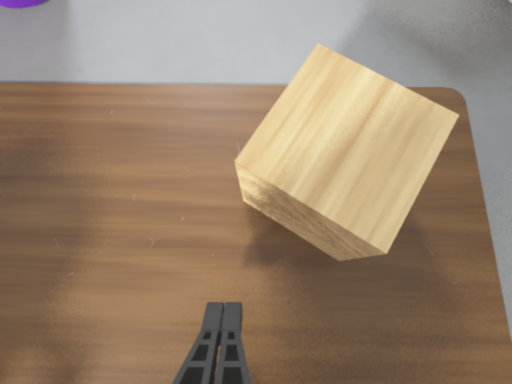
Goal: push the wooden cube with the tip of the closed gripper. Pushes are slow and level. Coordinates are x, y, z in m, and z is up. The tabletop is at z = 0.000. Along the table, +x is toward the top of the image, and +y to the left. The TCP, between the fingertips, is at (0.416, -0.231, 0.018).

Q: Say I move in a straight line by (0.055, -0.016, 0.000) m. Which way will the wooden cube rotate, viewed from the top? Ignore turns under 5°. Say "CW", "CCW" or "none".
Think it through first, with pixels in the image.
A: The push goes from (224, 308) to (264, 175).
In the image, it goes mostly up.
The center of mass is at (329, 166). Projected to the push's height, it's at (325, 172).
The push's line passes left of the center of mass.
Pushing up, left of the center of mass, turns it clockwise.
Answer: CW
